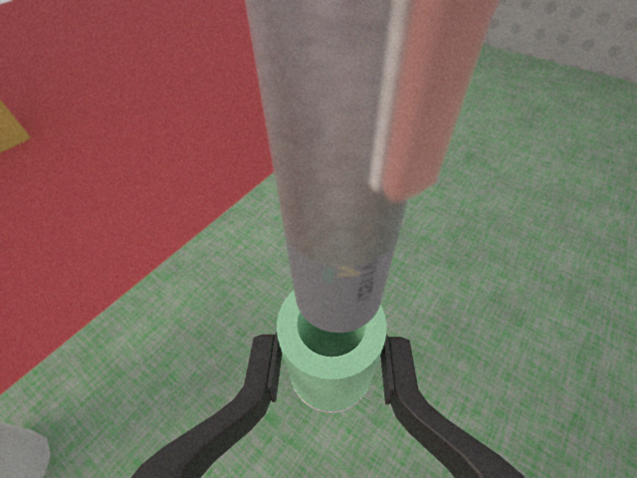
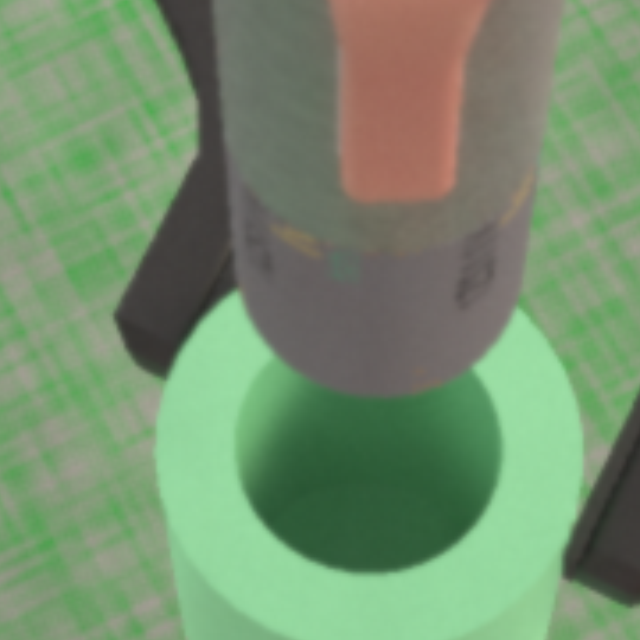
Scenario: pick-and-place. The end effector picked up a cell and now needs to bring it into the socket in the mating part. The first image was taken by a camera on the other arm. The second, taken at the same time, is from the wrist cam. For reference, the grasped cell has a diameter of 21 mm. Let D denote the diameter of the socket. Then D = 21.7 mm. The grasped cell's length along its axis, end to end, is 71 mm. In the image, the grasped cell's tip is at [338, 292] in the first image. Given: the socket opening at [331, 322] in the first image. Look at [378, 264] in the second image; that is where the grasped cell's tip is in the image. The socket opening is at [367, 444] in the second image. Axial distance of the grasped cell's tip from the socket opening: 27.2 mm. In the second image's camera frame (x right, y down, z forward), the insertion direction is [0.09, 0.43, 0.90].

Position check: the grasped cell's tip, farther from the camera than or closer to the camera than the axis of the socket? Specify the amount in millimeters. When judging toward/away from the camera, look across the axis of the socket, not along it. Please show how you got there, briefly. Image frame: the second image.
The second image: leading end at [378, 264], socket at [367, 444]
The first image: leading end at [338, 292], socket at [331, 322]
Let g be the gap along the axis, d the offset away from the second image's camera, and s the offset to the right in the second image
s ≈ 0.4 mm
In the second image it looks 13.2 mm out along the axis: 0.33 g + 0.95 d = 13.2
In the first image it looks 7.2 mm out along the axis: 0.41 g - 0.83 d - 0.38 s = 7.2
Solving: g = 27.0 mm, d = 4.5 mm
=> 4.5 mm farther
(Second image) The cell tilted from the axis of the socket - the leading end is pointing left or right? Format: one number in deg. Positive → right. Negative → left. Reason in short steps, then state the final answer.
Leading end at [378, 264]
10 mm back along its center line: [380, 209]
If it were straight, that would be at [380, 209]
The difference has a component of 0.0 px right
At about 14.31 px/mm, that's 0.0 / 14.31 = 0.0 mm
Its tail end leans asin(0.0 / 10) = 0° that way
=> 0
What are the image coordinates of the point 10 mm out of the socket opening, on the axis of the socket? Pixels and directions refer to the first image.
[331, 308]
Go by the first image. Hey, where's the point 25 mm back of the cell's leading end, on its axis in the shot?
[341, 225]
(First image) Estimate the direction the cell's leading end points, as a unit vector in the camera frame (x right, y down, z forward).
[0.01, 0.60, 0.80]
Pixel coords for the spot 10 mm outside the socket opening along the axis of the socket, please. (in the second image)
[368, 403]
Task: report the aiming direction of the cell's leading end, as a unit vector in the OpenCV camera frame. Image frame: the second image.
[0.09, 0.43, 0.90]
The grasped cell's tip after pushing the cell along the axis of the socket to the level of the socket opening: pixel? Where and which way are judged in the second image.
[374, 391]
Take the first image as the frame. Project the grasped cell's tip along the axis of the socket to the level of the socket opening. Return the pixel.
[336, 335]
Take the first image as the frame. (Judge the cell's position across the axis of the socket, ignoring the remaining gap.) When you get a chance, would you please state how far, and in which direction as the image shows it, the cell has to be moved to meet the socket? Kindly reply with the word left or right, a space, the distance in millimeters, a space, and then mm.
left 1.6 mm
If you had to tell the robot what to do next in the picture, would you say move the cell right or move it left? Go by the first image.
I'd say move it left.
